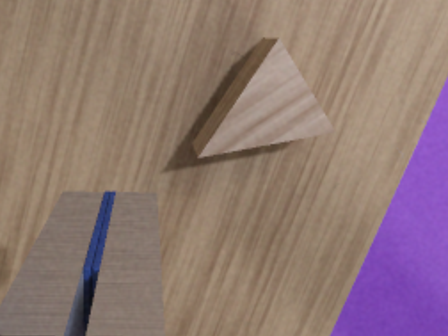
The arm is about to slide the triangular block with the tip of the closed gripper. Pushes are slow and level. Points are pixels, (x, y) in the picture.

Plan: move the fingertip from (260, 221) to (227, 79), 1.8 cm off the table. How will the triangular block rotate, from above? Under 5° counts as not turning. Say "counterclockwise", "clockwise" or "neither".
clockwise
